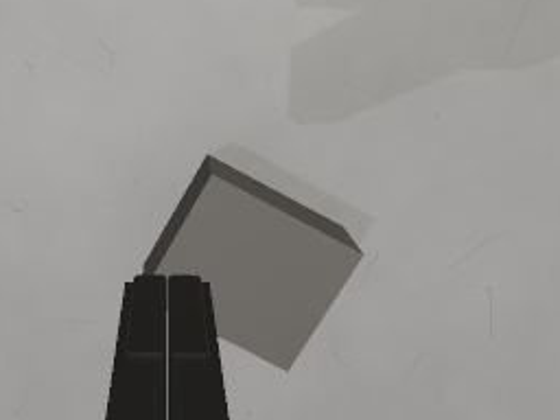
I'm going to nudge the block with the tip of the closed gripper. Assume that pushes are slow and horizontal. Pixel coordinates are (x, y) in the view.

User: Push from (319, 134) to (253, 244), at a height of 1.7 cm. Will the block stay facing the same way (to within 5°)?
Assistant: Yes
